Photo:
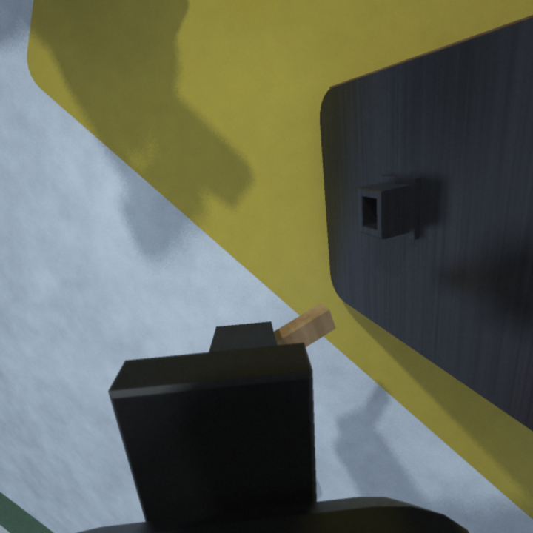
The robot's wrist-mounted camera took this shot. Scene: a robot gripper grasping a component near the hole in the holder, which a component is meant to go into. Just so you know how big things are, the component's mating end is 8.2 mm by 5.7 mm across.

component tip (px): [328, 315]
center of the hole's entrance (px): [369, 213]
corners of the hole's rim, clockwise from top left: [362, 196], [376, 199], [376, 229], [362, 225]
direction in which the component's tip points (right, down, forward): [0.85, -0.47, 0.22]
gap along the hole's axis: 14.4 mm
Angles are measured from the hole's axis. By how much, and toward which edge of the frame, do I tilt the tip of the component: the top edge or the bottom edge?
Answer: 14° toward the bottom edge
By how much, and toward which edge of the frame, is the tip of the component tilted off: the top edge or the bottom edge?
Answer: 14° toward the top edge
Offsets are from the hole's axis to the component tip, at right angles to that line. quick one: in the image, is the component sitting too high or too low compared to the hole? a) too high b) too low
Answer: b
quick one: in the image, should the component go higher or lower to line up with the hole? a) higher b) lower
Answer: a
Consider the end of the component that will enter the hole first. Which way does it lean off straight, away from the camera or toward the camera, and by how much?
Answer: Toward the camera, 5°
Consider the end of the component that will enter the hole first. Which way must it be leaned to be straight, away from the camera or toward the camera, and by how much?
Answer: Away from the camera, 5°
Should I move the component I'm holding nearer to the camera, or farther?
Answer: I should move it nearer.
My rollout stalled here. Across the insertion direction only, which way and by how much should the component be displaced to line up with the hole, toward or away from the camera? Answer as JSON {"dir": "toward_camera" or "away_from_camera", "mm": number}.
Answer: {"dir": "toward_camera", "mm": 19.1}
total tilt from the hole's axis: 14°
